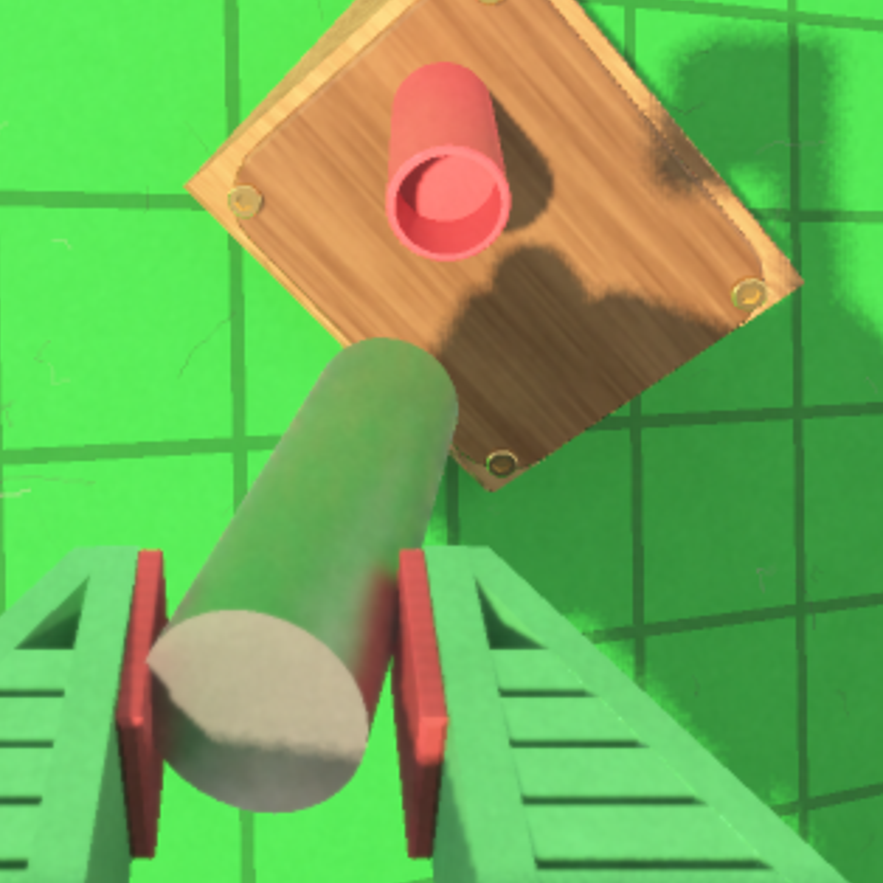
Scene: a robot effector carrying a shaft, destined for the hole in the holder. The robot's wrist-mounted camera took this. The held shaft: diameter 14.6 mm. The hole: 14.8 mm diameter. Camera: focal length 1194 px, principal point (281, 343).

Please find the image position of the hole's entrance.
(447, 205)
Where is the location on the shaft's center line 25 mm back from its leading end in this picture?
(336, 518)
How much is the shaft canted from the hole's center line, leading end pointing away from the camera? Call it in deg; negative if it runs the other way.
+9
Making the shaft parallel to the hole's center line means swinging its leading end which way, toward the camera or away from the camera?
Toward
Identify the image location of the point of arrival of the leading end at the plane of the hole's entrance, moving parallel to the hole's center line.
(394, 214)
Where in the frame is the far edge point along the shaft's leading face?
(385, 471)
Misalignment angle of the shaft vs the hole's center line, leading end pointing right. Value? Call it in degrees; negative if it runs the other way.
+8
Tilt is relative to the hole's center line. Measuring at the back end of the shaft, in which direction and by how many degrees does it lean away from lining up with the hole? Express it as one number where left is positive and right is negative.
+8°
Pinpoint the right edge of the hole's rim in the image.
(501, 204)
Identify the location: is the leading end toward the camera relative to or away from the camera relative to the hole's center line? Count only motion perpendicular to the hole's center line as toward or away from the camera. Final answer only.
Away
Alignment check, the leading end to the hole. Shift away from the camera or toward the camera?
Toward
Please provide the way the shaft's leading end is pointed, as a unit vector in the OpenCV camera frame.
[0.24, -0.32, 0.92]
